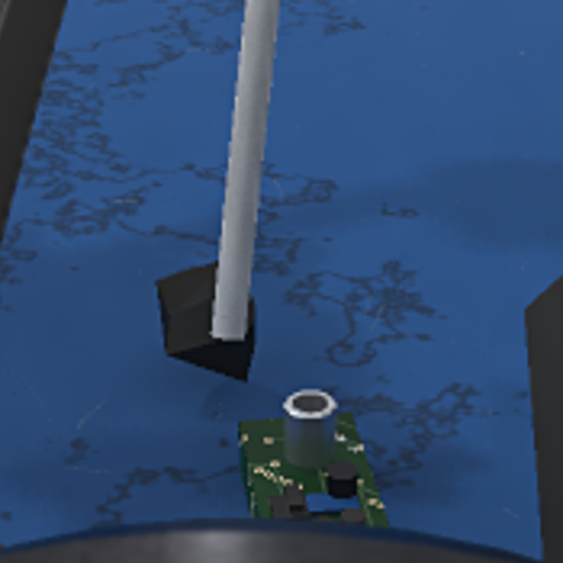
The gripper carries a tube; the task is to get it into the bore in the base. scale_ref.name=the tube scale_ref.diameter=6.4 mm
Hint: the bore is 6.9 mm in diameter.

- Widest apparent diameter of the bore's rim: 36 px
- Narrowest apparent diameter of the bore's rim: 19 px
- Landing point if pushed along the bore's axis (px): [229, 384]
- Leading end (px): [228, 336]
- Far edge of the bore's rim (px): [309, 393]
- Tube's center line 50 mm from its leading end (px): [255, 74]
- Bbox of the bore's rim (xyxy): [292, 393, 328, 412]

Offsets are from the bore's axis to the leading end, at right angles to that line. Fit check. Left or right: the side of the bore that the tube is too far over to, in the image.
Left

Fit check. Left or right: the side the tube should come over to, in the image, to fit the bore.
Right
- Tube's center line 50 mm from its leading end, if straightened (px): [223, 90]

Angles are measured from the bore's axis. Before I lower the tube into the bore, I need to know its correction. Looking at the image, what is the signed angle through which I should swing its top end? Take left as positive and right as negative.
6.2°

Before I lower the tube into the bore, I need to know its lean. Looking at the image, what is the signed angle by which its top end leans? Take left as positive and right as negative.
-6.2°

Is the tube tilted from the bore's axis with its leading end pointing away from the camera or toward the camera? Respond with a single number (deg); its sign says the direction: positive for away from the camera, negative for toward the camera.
-19.8

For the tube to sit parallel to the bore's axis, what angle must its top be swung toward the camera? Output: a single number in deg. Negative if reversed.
19.8
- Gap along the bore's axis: 10.9 mm

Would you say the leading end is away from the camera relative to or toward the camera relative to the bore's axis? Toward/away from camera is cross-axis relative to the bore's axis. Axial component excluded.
Away
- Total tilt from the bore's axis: 20.7 degrees
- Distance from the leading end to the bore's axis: 17.0 mm
